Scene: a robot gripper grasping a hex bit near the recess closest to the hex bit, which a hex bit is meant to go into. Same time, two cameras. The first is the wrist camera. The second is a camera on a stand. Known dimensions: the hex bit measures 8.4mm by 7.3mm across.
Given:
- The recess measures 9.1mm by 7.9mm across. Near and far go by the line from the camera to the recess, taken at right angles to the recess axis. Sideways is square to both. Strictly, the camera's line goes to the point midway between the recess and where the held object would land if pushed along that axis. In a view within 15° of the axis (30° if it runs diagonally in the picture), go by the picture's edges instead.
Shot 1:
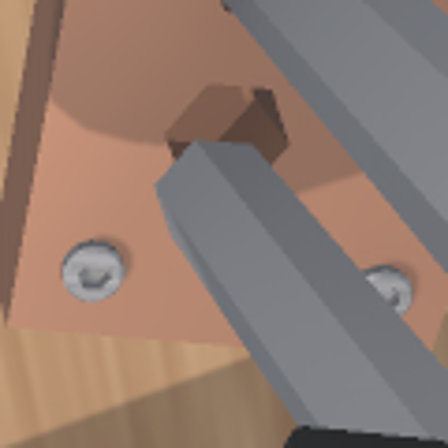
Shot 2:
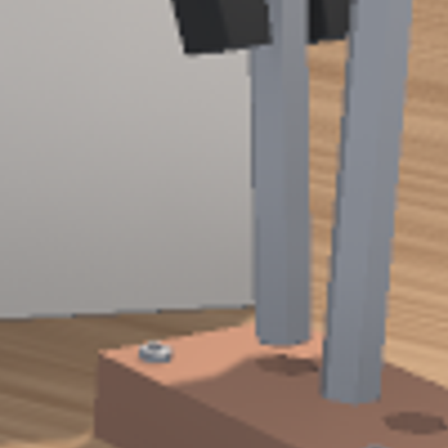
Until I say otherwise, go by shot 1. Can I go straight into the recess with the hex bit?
No. Tilt the hex bit's rear end 3° left and 5° to the near side, pivoting on its tip. Move the hex bit 2.8 mm right and 1.1 mm to the near side. Then guide it straight in.

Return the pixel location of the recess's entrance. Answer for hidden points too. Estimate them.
[227, 139]

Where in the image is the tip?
[208, 187]

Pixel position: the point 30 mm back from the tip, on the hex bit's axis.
[376, 408]

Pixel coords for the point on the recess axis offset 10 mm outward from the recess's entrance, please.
[262, 193]

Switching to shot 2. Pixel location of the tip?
[283, 338]

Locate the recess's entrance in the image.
[286, 364]

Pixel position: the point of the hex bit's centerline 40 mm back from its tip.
[278, 54]

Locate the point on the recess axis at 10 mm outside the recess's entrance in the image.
[292, 294]

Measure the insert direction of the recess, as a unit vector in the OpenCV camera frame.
[-0.08, 0.98, 0.18]

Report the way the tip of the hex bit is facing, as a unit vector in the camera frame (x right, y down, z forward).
[0.00, 0.97, 0.23]

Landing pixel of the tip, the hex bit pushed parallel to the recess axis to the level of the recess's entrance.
[282, 357]

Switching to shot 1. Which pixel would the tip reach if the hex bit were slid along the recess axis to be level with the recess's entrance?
[199, 173]

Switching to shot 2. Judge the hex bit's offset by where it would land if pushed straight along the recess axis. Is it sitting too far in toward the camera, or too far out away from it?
Too far out away from it
